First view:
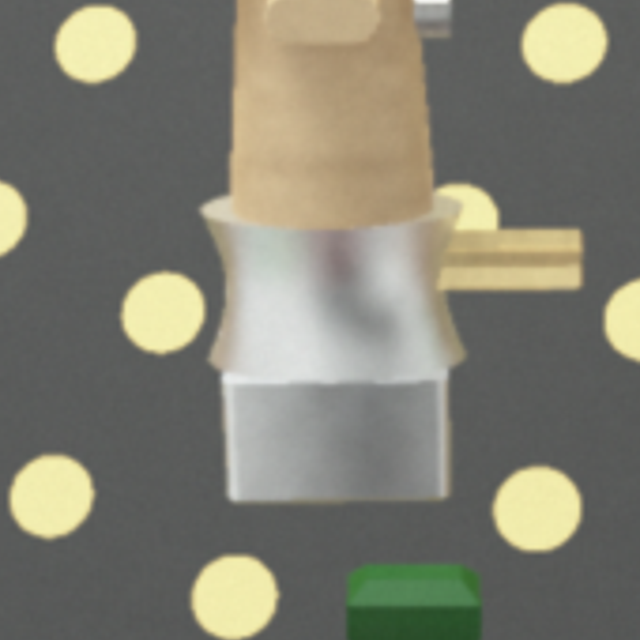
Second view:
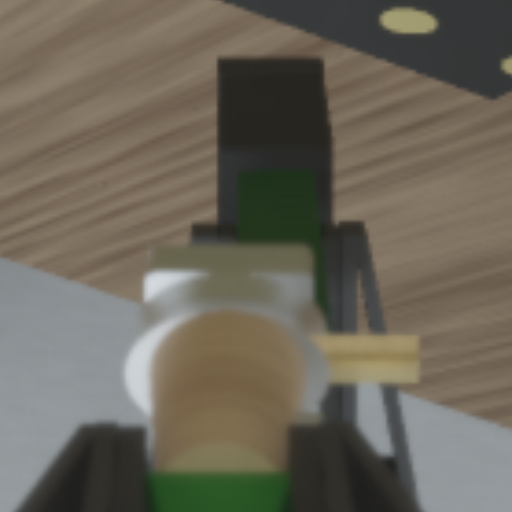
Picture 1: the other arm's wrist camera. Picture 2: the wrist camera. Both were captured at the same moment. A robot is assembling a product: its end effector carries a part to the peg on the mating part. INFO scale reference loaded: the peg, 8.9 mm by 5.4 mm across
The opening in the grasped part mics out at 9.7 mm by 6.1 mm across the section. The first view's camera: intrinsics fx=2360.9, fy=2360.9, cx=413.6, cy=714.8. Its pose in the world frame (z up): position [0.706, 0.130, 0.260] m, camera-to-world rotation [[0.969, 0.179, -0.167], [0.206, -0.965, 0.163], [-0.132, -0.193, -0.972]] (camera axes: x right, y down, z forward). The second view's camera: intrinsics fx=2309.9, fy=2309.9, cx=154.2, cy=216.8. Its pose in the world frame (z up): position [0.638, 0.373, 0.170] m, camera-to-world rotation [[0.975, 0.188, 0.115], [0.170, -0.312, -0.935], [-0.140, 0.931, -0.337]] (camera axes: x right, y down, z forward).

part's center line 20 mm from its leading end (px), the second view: (227, 380)

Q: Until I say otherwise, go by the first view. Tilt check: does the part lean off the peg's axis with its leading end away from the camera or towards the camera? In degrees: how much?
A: 1 deg towards

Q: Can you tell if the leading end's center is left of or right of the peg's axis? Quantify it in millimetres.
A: 5 mm left
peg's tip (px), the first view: (414, 572)
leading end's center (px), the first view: (341, 474)
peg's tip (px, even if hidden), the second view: (284, 362)
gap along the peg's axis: 4 mm
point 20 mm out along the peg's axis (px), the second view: (289, 447)

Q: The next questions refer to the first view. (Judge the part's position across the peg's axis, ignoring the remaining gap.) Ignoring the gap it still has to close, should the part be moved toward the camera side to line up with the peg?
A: Yes
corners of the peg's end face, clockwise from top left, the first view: (367, 564), (460, 564), (461, 580), (367, 580)
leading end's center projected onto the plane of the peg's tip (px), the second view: (231, 287)
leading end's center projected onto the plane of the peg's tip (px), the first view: (341, 529)

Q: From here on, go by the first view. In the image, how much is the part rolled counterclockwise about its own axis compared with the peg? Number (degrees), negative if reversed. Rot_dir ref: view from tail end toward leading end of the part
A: 0

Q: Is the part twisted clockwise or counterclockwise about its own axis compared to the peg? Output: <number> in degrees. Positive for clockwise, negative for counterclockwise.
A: 0
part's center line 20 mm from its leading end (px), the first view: (332, 186)

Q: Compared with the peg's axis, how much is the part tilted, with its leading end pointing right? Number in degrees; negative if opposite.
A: 1
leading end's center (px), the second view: (231, 302)

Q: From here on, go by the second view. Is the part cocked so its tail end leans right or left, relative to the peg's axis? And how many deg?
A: 1 deg left
